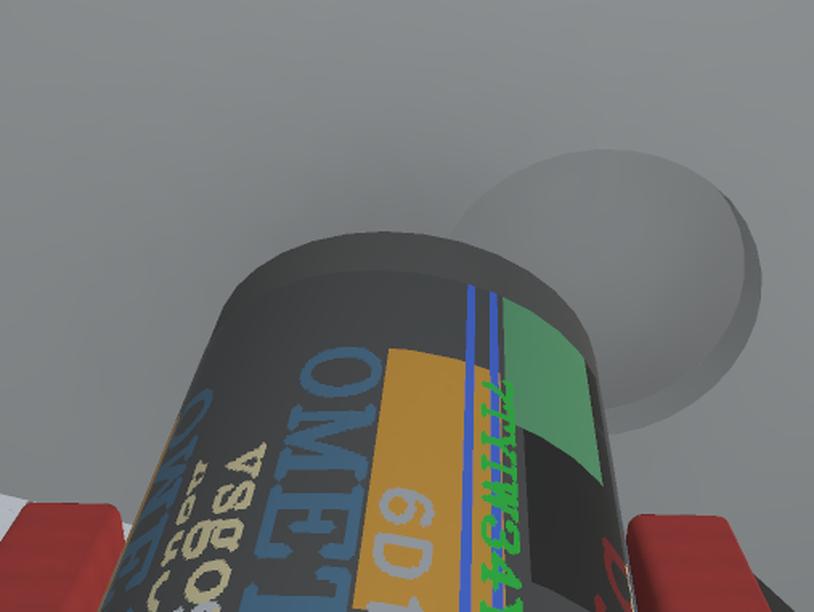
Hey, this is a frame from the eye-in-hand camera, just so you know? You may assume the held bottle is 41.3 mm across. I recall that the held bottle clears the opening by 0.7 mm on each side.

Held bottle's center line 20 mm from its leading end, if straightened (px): [397, 511]
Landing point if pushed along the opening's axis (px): [406, 294]
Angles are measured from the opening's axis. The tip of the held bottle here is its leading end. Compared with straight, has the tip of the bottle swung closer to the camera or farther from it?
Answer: closer
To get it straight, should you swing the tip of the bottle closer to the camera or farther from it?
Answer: farther
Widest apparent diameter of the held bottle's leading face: 337 px
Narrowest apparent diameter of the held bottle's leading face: 223 px
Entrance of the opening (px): [594, 303]
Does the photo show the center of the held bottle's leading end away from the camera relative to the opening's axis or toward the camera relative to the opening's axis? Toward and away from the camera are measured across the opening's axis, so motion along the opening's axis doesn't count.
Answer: Toward
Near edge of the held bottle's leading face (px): [360, 235]
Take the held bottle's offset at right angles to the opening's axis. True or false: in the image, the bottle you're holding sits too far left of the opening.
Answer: True
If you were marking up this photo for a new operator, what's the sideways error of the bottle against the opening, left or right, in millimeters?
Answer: Left, 23.6 mm
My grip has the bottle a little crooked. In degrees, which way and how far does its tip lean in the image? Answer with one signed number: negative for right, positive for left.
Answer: -6.7°
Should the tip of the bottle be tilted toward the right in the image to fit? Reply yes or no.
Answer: no
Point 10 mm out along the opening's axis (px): [613, 351]
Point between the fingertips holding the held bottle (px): [374, 567]
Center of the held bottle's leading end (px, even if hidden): [403, 361]
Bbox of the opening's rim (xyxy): [430, 150, 761, 436]
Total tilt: 14.7°
